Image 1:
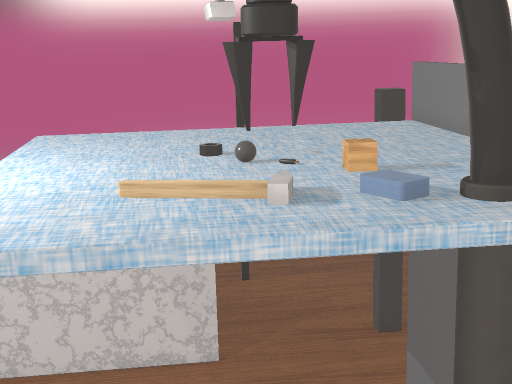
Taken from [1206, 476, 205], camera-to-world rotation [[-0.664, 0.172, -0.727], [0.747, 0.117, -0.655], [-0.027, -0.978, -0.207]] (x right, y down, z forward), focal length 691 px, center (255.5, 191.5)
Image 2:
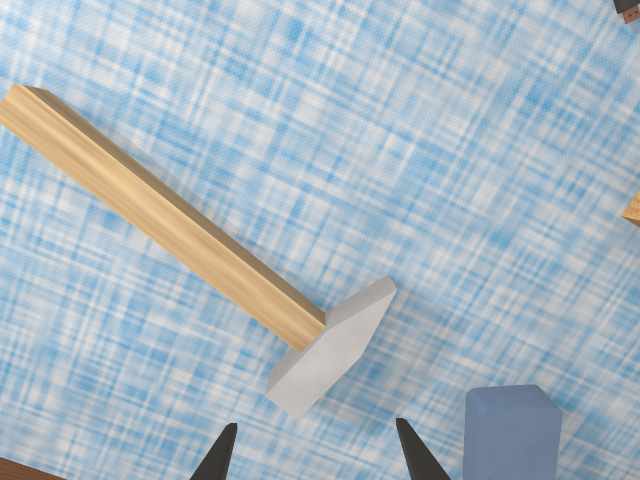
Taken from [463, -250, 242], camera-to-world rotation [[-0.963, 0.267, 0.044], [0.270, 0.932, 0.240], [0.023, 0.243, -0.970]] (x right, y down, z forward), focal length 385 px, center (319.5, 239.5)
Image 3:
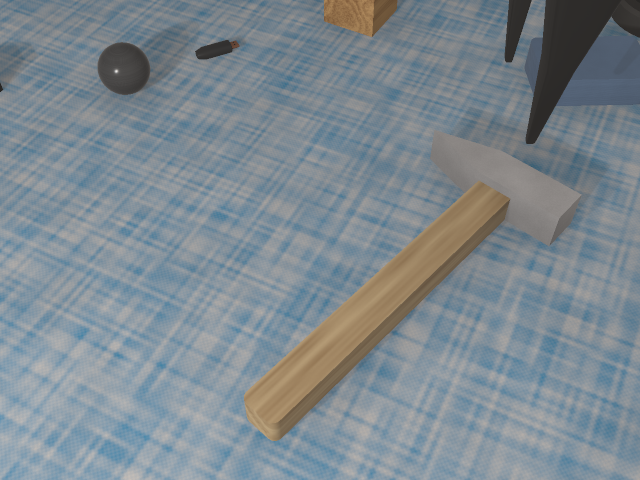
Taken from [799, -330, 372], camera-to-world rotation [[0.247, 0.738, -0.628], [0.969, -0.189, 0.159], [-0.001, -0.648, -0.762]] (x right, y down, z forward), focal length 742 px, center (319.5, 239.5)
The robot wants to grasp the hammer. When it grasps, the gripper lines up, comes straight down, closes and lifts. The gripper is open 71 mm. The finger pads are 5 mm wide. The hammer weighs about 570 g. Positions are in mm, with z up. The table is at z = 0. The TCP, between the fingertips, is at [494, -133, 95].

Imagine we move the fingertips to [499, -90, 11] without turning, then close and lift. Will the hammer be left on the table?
Yes
